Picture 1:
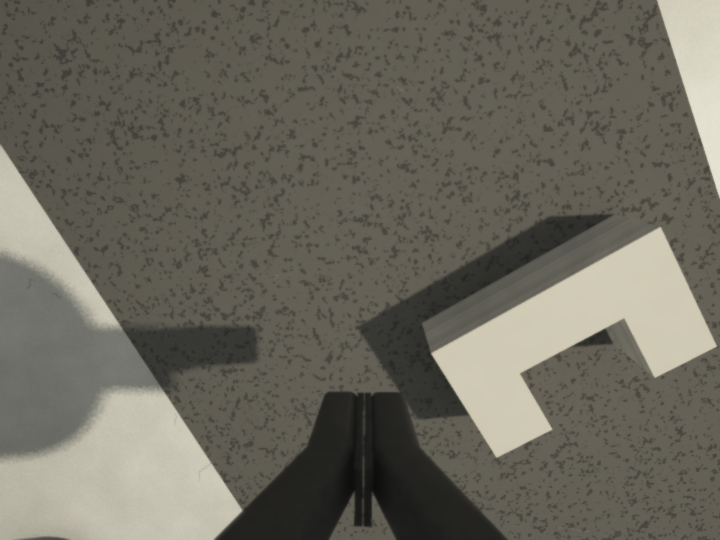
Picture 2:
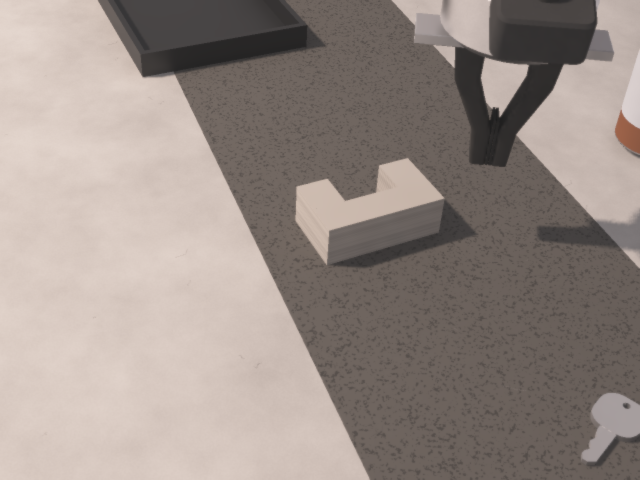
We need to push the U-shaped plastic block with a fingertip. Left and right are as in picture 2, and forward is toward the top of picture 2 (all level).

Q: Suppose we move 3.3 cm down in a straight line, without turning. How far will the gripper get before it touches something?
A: All the way
